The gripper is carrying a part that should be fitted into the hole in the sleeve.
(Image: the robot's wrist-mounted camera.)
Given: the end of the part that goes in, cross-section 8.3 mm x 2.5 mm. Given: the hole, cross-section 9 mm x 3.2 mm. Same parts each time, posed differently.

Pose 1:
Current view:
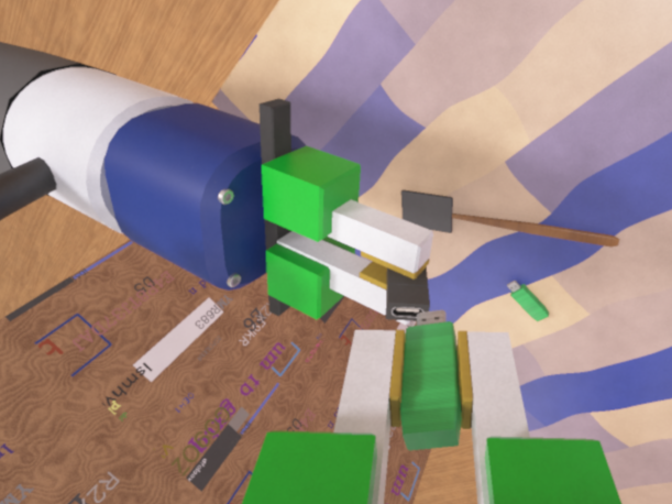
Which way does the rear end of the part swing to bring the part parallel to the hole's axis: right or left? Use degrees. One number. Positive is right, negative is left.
4

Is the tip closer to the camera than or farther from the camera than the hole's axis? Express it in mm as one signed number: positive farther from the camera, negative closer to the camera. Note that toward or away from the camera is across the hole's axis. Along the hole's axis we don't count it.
-2.2

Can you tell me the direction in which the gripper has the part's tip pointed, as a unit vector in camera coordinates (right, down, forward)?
[0.04, -0.47, 0.88]

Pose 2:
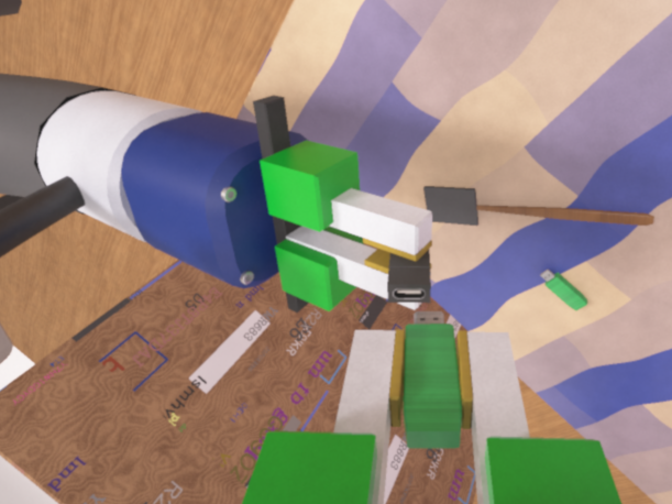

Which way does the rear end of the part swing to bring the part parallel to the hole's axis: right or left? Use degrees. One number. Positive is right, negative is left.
0

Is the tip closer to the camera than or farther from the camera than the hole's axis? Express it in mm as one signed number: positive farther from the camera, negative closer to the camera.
3.7

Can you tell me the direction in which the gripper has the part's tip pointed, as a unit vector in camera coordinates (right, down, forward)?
[0.00, -0.47, 0.88]

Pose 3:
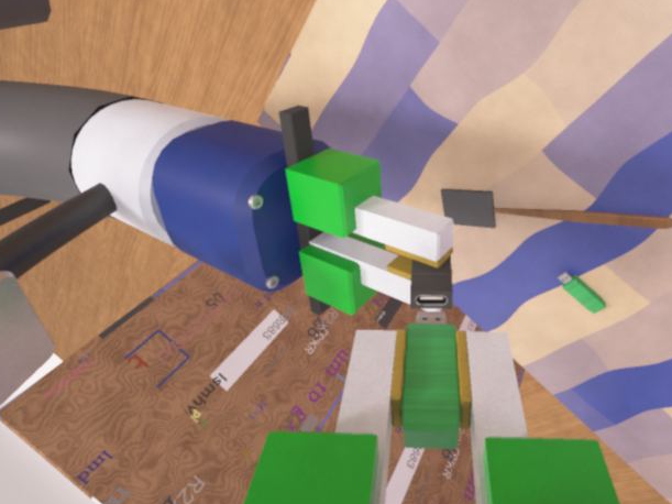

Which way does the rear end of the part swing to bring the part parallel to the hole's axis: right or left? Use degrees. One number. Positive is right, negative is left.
0

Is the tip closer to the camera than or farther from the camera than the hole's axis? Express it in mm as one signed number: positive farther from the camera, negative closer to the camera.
0.0

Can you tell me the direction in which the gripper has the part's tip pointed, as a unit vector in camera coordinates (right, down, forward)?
[0.04, -0.47, 0.88]

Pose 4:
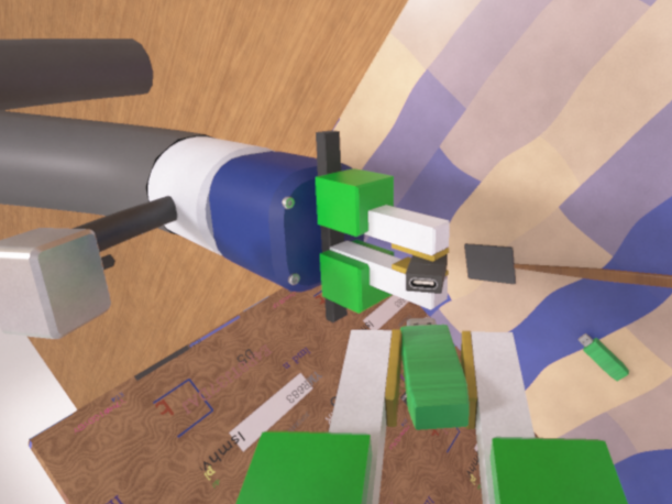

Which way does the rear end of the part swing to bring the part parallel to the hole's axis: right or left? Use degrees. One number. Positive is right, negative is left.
-14

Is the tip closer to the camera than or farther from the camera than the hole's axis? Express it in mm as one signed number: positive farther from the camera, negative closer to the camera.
-0.6

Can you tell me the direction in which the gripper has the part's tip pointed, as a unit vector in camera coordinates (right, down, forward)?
[-0.10, -0.25, 0.96]

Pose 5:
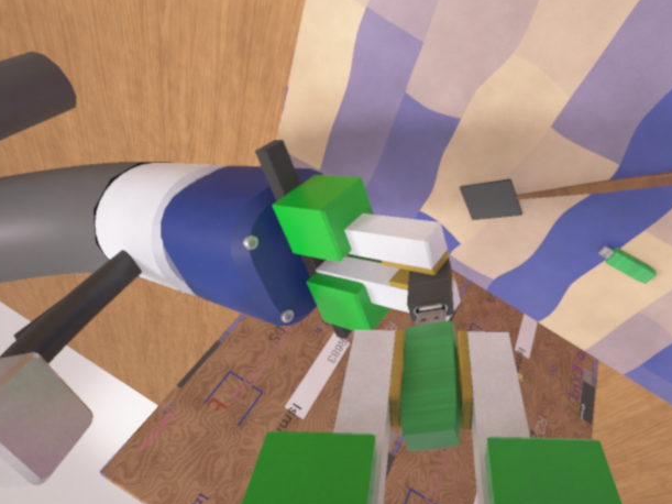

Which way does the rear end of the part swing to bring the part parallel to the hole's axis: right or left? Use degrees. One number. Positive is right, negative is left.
0

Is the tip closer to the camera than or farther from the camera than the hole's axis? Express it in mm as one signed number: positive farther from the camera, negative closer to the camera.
0.2

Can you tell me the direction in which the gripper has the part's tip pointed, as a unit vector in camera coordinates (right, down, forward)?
[0.04, -0.48, 0.88]
